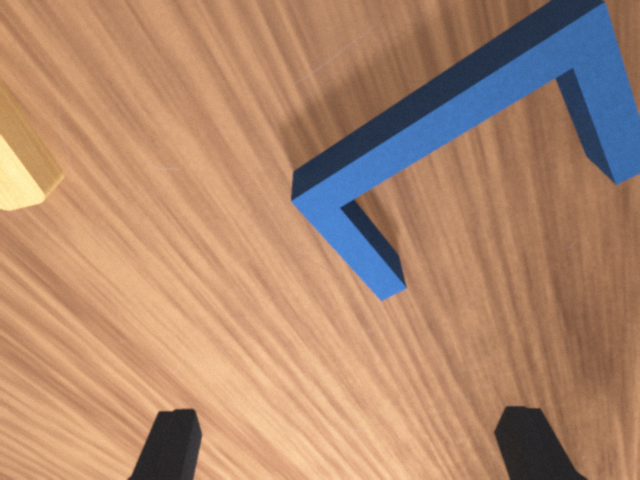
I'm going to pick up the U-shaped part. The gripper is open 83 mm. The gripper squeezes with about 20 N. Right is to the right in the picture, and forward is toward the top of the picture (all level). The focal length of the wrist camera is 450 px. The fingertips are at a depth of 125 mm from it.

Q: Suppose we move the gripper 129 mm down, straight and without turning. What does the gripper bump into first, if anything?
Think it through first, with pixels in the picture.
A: Path of the gripper's tip: [349, 420] to [332, 183]
Height above the table: 122 mm to -6 mm
After 123 mm, a finger hits the table at [237, 179].
Answer: The table
